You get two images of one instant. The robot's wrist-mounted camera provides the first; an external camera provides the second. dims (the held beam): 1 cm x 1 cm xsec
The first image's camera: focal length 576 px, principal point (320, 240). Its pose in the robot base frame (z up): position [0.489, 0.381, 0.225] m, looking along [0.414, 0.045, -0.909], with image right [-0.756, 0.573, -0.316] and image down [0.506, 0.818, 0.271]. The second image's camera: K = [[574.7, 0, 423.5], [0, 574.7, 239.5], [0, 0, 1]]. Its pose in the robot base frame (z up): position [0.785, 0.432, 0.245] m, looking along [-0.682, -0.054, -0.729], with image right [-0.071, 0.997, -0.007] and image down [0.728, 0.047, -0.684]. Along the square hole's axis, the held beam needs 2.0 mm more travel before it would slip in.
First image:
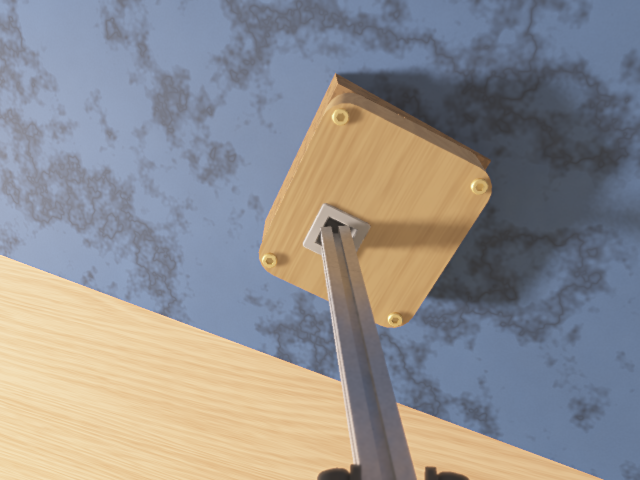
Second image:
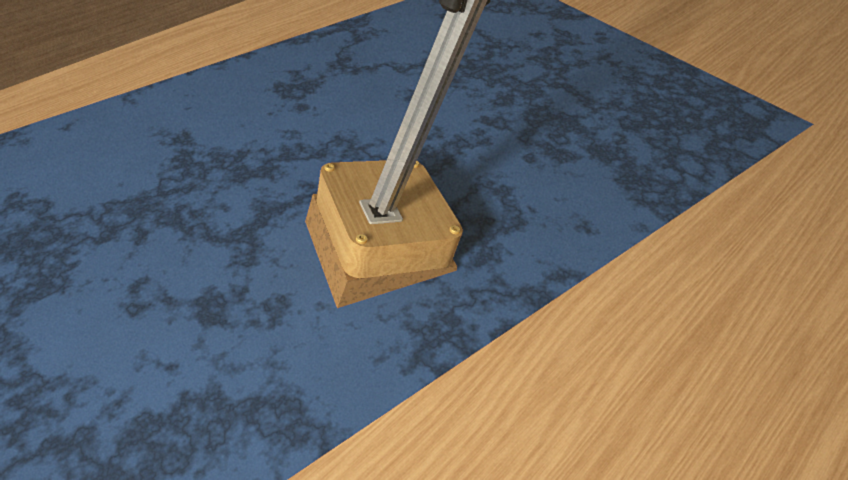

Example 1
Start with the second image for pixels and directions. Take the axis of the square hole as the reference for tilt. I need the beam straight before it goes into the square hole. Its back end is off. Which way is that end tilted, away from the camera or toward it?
Away from the camera.
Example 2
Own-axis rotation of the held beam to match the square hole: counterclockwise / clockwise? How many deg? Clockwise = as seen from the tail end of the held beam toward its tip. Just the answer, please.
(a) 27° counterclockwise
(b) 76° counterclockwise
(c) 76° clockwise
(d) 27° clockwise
d
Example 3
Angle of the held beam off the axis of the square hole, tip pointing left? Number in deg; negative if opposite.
8
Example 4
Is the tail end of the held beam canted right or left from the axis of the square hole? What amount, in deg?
8° right
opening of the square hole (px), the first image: (336, 236)
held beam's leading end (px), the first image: (335, 239)
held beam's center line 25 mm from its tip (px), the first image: (342, 274)
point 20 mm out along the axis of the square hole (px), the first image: (332, 260)
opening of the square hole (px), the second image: (381, 209)
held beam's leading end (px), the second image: (382, 207)
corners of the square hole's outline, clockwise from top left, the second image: (368, 203), (387, 202), (394, 215), (374, 217)
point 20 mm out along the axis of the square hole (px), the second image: (388, 179)
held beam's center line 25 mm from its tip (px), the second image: (398, 168)
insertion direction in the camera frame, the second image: [-0.23, 0.73, 0.64]
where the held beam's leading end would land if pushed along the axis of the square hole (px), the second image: (381, 210)
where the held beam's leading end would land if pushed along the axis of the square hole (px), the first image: (335, 236)
